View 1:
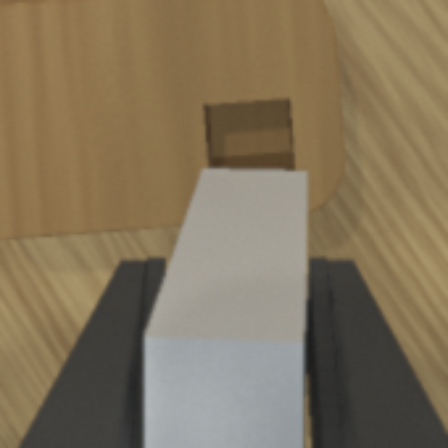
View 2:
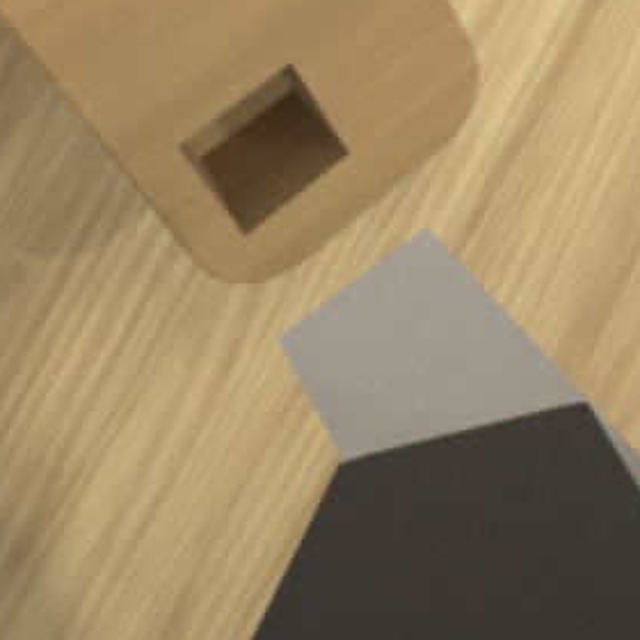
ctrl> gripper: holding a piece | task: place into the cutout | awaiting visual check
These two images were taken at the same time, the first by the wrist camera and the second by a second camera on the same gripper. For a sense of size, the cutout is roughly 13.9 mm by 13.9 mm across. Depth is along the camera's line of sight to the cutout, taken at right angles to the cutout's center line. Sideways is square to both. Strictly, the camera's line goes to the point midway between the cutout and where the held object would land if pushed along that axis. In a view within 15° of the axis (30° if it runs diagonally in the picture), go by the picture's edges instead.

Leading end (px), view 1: [254, 221]
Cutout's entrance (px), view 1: [250, 144]
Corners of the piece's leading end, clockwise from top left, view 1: [202, 168], [307, 171], [307, 275], [202, 272]
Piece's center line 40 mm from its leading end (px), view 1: [229, 384]
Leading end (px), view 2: [389, 343]
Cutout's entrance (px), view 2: [267, 150]
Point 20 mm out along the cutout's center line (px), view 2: [343, 256]
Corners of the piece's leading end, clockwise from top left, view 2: [277, 337], [426, 226], [489, 348], [352, 460]
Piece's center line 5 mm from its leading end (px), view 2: [417, 383]
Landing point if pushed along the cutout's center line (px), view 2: [260, 157]
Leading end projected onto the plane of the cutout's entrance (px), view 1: [251, 151]

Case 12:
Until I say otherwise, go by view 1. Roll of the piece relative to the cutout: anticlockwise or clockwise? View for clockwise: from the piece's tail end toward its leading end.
Clockwise

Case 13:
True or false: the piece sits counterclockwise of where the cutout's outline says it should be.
False.

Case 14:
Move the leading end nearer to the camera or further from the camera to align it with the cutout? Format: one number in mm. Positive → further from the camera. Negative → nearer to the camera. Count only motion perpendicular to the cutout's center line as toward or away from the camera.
-1.0

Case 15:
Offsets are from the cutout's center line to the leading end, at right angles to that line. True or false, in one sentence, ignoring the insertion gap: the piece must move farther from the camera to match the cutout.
False, it must not move farther from the camera.

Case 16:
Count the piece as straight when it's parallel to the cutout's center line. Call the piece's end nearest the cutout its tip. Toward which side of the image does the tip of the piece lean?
Right

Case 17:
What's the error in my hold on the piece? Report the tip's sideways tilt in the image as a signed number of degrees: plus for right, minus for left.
4°

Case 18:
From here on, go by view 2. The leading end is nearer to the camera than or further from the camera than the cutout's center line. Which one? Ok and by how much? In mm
Further, 0.1 mm
